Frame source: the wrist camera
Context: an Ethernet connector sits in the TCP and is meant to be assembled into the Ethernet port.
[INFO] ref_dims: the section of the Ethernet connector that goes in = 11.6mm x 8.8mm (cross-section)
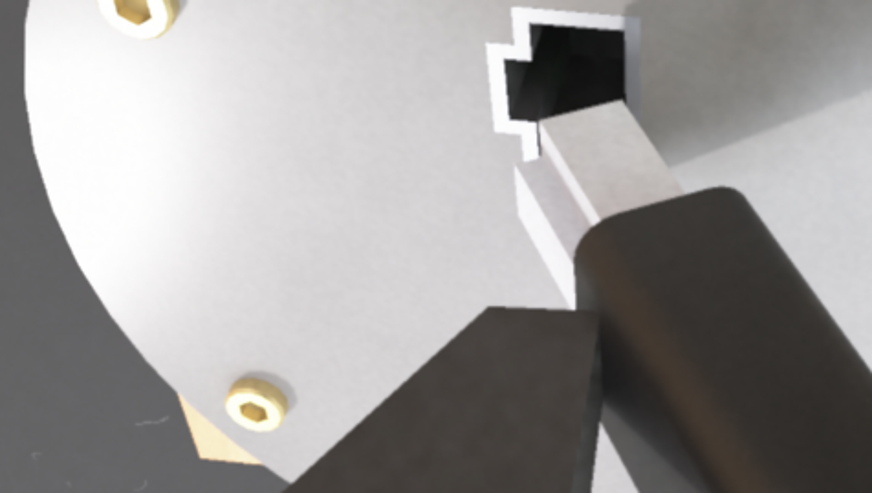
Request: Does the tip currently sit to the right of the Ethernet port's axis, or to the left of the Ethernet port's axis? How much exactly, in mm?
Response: 2 mm right
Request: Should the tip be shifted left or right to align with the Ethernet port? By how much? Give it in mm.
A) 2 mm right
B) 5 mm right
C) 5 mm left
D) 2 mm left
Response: D
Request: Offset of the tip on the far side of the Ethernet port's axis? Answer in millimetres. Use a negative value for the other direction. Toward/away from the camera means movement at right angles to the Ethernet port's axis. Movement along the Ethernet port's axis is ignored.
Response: 3
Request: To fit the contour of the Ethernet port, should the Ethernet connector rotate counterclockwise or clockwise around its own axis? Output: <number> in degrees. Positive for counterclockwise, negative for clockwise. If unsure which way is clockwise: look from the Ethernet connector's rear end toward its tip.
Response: 0
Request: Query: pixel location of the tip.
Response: [582, 170]
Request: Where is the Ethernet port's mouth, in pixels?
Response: [579, 95]
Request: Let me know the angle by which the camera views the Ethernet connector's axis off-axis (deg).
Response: 43
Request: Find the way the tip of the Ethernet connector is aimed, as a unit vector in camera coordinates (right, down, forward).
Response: [-0.41, -0.70, 0.59]
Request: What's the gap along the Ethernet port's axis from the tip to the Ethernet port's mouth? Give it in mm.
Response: 5 mm
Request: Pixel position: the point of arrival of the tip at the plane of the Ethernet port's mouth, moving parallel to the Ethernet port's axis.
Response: [592, 134]
